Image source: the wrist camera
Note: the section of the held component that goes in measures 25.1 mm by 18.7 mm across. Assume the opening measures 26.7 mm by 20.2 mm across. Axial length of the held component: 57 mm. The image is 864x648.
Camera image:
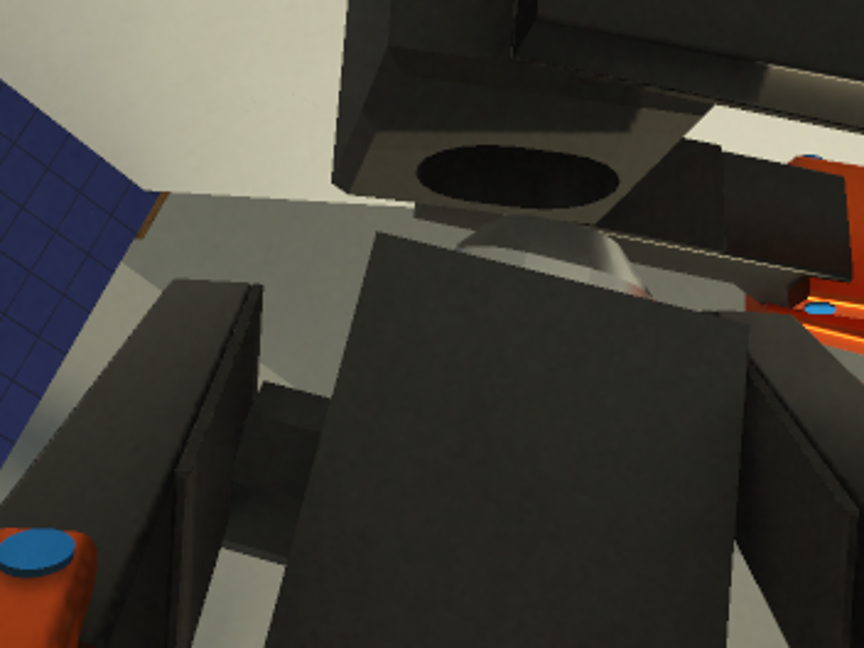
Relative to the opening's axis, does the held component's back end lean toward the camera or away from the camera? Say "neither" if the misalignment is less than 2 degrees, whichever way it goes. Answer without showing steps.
Toward
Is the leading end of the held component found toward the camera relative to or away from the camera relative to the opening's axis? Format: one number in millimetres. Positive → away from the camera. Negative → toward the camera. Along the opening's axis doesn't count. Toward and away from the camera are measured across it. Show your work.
Tip at [555, 241], opening at [517, 179]
Gap along the axis ≈ 12.8 mm
Pushed straight in, it lands at [553, 137]
Its miss has a component of 42.2 px toward the camera
Scale that way ≈ 3.11 px/mm
Offset = 42.2 / 3.11 = 13.6 mm
=> -13.6
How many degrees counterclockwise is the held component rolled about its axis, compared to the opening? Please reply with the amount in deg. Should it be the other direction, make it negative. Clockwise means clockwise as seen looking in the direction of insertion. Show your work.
Across its tip, its midline runs from [490, 225] to [621, 257]
Matched to the opening, that would run from [492, 221] to [618, 261]
So it's rolled about 10° counterclockwise
=> 10
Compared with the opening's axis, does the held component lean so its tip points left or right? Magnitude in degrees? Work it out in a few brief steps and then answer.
Tip at [555, 241]
30 mm back along its center line: [505, 523]
If it were straight, that would be at [560, 534]
The difference has a component of 55.0 px left
At about 10.05 px/mm, that's 55.0 / 10.05 = 5.5 mm
Its back end leans asin(5.5 / 30) = 11° that way, so its tip points right
=> Right, 11 degrees
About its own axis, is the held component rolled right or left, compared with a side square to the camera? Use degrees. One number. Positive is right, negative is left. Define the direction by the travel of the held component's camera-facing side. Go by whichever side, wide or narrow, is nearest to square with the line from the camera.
4
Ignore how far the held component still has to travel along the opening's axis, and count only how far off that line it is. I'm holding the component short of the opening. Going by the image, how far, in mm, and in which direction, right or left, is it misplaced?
4.6 mm, right
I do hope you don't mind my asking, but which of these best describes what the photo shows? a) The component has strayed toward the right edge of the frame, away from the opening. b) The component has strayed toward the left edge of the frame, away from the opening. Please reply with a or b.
a
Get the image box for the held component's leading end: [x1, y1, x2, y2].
[489, 214, 622, 266]
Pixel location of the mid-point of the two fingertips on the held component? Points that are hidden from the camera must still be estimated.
[478, 371]
